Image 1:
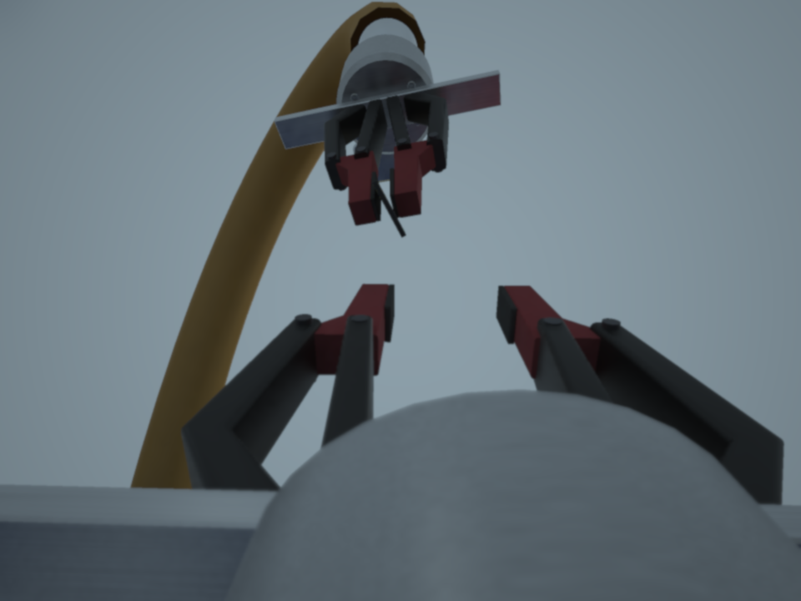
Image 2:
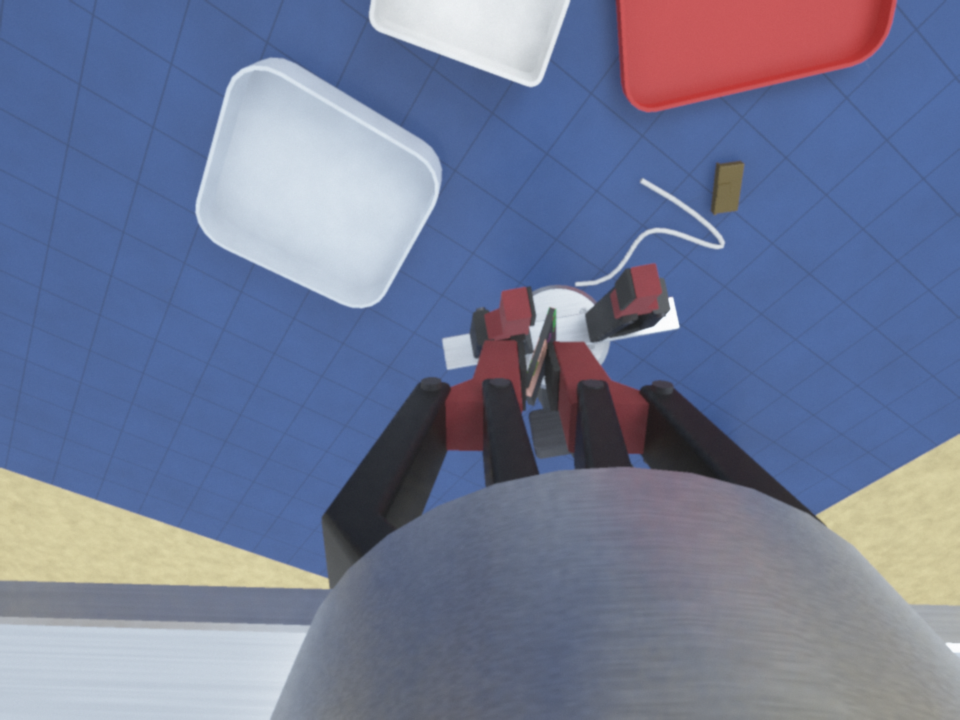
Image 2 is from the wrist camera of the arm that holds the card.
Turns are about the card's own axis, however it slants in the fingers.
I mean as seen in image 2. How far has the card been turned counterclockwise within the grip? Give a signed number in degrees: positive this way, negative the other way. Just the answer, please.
-18
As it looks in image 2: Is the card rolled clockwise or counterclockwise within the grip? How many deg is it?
Clockwise, 18 degrees
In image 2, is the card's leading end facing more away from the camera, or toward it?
Away
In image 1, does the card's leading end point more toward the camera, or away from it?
Toward
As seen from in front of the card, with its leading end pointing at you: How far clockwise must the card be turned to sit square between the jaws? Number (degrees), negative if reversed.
18
